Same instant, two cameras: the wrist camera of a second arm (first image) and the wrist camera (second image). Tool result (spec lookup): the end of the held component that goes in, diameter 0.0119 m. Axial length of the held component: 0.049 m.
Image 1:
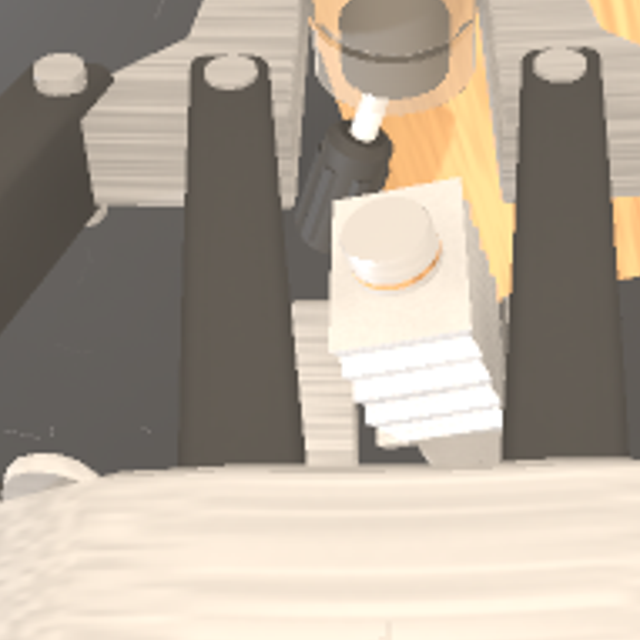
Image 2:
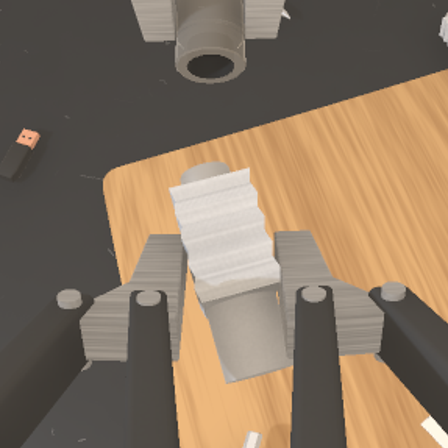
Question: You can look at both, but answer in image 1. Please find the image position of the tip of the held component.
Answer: (384, 228)
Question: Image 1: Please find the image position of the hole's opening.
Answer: (395, 63)
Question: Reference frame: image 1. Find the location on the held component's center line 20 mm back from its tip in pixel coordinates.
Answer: (423, 321)
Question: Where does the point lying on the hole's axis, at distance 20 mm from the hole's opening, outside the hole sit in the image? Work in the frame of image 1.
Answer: (397, 186)
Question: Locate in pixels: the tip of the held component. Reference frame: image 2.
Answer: (204, 172)
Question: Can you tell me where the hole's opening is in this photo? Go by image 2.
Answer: (210, 66)
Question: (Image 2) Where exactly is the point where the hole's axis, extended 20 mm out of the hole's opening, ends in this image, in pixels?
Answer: (211, 138)
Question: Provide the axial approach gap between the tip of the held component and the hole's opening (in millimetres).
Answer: 28.5
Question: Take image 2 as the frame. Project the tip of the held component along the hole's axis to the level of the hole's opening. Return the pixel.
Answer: (203, 68)
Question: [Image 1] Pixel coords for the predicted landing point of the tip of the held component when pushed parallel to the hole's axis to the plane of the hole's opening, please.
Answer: (379, 60)
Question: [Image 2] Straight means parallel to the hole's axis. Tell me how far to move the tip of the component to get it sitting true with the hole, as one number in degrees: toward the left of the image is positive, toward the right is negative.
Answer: -14°
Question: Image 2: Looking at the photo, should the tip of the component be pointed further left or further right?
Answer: It should be pointed further right.
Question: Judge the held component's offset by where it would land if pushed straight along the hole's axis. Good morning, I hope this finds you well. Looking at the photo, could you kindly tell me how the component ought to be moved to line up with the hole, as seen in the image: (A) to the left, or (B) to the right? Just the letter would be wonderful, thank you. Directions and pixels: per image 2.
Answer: B
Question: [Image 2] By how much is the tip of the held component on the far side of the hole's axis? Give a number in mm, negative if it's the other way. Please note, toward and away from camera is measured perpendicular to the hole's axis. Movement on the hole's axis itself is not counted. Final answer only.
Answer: 0.7
